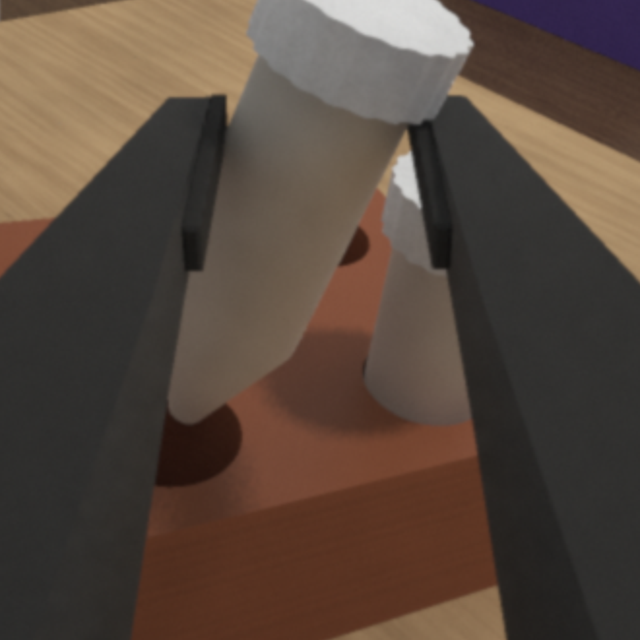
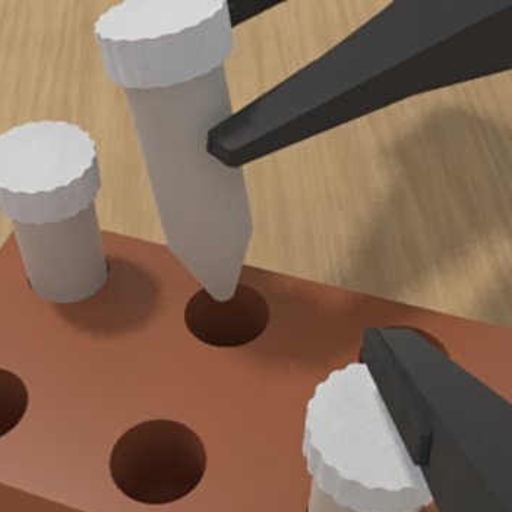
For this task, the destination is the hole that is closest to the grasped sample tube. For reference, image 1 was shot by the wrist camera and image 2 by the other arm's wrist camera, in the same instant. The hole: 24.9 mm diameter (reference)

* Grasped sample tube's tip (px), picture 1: [185, 410]
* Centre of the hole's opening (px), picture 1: [171, 432]
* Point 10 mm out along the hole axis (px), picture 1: [176, 387]
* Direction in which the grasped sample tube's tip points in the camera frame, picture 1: [-0.39, 0.82, 0.41]
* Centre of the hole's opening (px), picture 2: [226, 313]
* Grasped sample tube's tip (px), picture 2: [223, 294]
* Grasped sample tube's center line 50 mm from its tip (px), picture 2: [187, 135]
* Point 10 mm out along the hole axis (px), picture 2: [226, 290]
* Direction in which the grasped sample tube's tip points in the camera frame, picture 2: [0.20, 0.73, 0.65]
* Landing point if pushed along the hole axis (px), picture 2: [224, 308]
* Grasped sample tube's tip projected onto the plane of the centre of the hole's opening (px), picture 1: [182, 437]

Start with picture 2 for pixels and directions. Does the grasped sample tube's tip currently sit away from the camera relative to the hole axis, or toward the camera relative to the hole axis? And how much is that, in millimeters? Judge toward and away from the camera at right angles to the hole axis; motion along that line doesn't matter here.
Away, 2.2 mm

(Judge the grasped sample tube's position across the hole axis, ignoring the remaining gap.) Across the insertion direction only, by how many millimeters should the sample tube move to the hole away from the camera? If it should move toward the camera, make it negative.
-2.2 mm

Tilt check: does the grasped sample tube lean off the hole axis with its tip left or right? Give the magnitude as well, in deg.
Right, 9°

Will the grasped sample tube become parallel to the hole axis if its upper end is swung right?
Yes

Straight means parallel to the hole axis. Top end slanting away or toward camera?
away

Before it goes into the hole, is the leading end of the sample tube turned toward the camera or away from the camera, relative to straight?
toward

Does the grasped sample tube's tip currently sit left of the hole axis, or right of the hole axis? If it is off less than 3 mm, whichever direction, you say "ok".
ok

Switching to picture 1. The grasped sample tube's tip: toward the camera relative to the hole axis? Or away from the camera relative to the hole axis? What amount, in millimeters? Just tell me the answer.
Toward, 1.0 mm

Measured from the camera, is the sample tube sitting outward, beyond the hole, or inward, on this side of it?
Inward

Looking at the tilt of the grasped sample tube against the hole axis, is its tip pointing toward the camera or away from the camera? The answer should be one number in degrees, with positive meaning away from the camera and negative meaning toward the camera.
1
